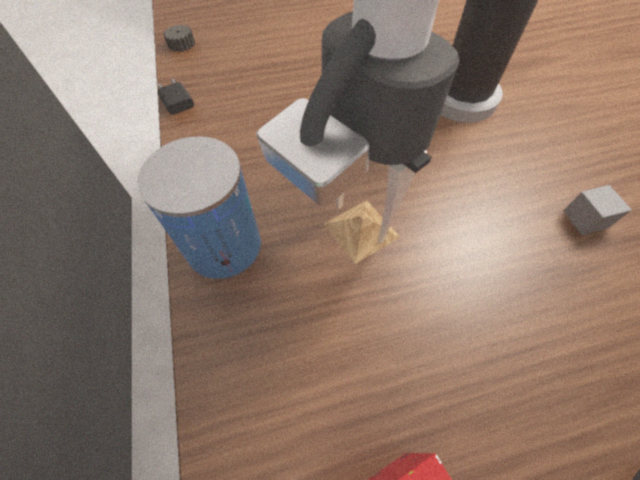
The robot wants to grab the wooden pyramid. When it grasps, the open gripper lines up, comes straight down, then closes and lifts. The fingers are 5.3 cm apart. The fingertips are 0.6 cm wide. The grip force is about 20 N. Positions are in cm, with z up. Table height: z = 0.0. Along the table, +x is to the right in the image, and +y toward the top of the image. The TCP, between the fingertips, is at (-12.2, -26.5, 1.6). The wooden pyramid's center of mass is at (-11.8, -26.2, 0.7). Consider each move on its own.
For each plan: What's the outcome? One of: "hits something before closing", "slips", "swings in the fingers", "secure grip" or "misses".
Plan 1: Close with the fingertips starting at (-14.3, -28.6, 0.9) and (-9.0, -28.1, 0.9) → slips
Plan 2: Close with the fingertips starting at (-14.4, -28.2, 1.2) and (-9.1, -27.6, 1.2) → slips
